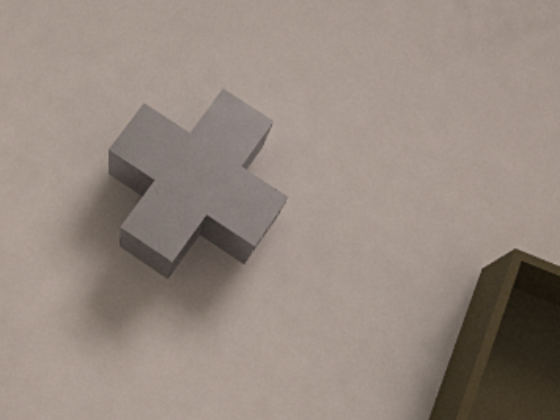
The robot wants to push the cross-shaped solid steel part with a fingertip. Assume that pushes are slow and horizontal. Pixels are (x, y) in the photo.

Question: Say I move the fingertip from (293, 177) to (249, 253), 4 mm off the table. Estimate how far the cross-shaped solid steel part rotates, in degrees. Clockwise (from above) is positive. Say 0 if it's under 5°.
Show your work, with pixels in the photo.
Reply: In the photo, it goes mostly down.
The center of mass is at (195, 185). Projected to the push's height, it's at (192, 193).
The push's line passes right of the center of mass.
Pushing down, right of the center of mass, turns it clockwise.
Answer: 30
